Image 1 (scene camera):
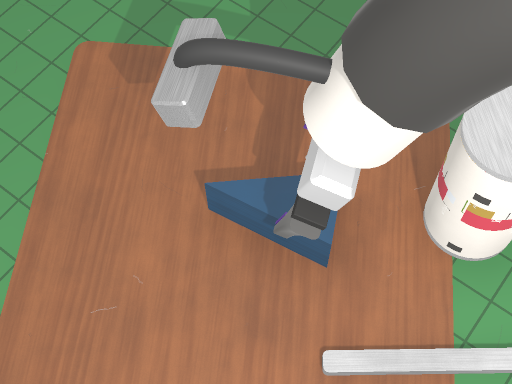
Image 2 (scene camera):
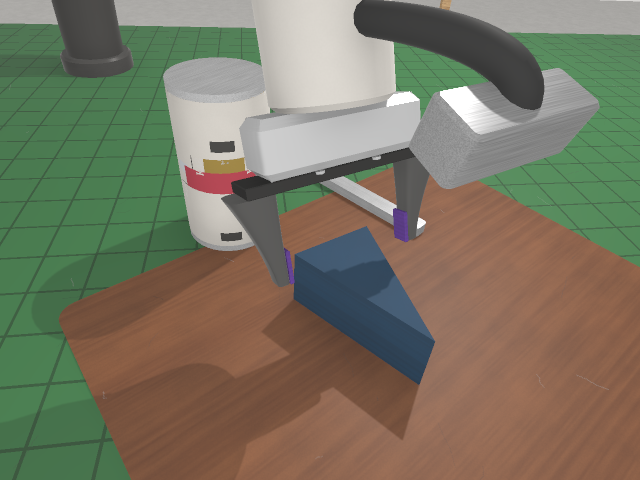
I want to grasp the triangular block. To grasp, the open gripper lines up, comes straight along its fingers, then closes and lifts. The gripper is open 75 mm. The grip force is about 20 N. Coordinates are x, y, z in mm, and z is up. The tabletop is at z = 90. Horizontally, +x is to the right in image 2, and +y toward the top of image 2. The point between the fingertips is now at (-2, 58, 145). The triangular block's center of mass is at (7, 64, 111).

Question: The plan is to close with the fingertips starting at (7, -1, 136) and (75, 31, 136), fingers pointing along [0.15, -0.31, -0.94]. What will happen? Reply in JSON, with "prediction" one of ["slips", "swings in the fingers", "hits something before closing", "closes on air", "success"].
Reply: {"prediction": "closes on air"}
